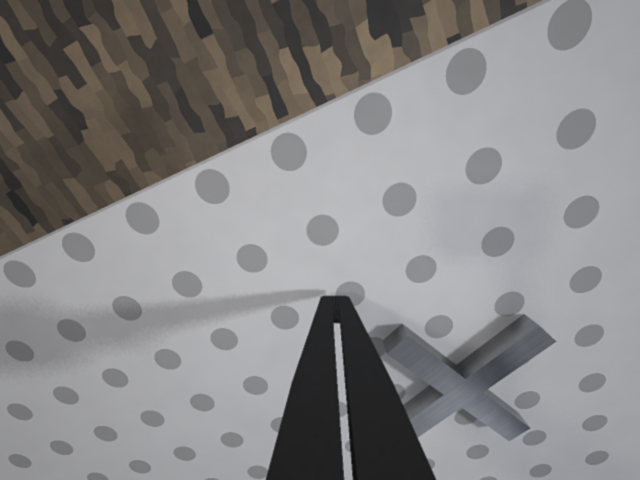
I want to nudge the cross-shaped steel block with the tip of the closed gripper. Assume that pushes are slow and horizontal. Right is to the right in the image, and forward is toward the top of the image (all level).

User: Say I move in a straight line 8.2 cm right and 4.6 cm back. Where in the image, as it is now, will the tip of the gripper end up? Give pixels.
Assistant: [443, 350]

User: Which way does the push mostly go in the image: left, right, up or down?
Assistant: right

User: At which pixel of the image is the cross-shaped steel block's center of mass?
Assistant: [458, 385]

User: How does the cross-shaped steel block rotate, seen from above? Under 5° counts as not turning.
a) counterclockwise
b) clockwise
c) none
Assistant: b

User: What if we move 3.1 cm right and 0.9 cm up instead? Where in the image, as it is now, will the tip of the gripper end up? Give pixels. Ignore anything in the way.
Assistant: [382, 305]
